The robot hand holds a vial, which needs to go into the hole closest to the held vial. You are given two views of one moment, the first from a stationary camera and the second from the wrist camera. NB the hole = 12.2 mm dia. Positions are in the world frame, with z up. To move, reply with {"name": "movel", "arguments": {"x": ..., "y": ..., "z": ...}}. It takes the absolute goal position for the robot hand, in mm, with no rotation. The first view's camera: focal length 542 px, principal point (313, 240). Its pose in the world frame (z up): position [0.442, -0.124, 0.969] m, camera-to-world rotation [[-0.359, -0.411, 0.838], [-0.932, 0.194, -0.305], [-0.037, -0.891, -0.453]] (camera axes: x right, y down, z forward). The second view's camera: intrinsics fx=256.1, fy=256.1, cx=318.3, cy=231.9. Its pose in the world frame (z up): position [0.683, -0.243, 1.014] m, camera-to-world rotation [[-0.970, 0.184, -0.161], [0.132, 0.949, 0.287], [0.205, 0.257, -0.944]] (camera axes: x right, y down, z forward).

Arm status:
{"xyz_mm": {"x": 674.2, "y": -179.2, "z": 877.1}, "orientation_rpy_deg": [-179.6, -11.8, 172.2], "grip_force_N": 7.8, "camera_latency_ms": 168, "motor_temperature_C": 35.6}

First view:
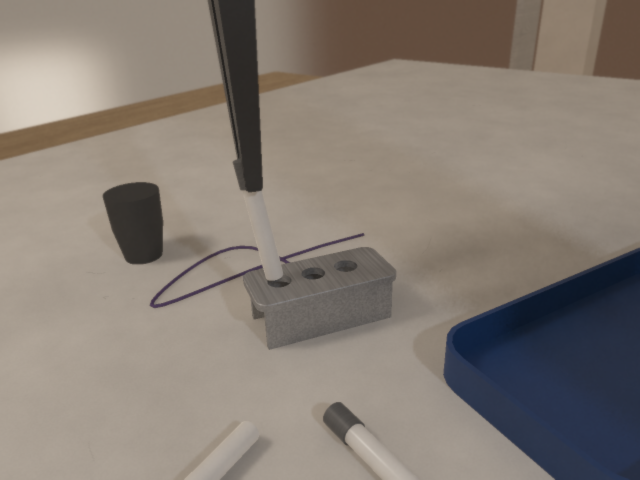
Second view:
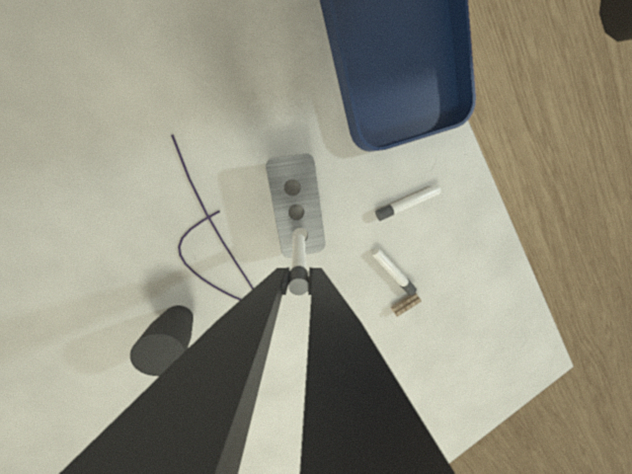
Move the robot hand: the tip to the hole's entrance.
{"name": "movel", "arguments": {"x": 672.5, "y": -180.9, "z": 875.2}}
